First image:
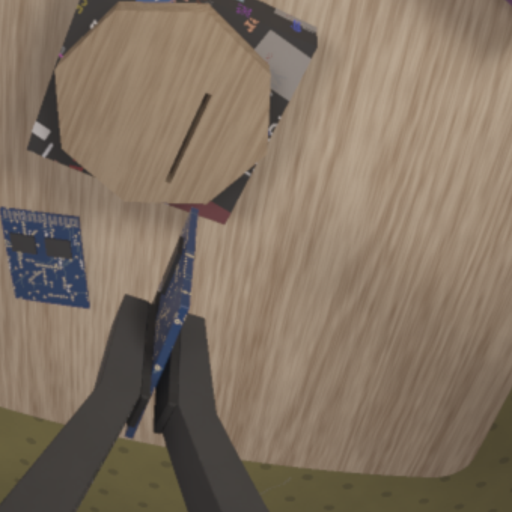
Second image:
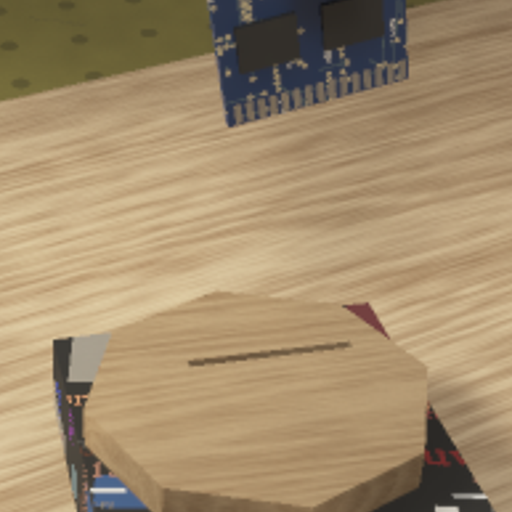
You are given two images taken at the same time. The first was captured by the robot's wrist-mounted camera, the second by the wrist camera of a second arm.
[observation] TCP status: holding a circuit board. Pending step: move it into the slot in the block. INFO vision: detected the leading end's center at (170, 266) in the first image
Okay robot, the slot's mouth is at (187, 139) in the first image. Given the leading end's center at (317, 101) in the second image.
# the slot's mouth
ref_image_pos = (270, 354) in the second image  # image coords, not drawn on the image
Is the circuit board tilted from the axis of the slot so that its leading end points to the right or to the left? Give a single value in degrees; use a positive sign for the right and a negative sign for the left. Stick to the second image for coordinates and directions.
9
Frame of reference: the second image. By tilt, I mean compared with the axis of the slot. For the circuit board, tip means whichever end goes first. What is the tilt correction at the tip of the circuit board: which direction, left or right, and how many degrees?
Left, 9°
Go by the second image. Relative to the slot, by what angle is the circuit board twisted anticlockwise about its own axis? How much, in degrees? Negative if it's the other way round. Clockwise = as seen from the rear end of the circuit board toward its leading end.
1
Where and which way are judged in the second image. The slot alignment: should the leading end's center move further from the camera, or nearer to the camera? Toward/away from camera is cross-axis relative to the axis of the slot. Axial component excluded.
Nearer
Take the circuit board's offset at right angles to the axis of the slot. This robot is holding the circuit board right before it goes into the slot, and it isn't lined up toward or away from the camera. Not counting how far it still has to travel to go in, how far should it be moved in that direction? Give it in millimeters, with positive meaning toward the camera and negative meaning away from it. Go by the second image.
+1.6 mm
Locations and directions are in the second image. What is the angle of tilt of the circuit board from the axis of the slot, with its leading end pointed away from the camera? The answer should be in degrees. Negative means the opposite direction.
9
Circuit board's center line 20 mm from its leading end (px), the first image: (163, 311)
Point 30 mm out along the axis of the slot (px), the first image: (182, 198)
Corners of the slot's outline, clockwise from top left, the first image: (205, 92), (212, 95), (170, 183), (164, 181)
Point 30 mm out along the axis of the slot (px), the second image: (280, 214)
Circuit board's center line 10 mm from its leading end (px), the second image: (312, 48)
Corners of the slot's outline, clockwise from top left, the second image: (187, 360), (349, 341), (352, 347), (189, 367)
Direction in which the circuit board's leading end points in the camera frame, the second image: [0.16, 0.72, 0.68]
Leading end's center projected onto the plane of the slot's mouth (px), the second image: (296, 351)
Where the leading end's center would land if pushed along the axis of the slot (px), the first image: (180, 153)
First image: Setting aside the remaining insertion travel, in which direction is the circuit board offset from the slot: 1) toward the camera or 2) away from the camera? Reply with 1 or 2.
2
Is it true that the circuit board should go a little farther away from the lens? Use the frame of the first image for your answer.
No
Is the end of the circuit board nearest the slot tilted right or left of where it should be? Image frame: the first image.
right
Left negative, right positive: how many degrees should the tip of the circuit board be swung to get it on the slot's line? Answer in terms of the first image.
-2°
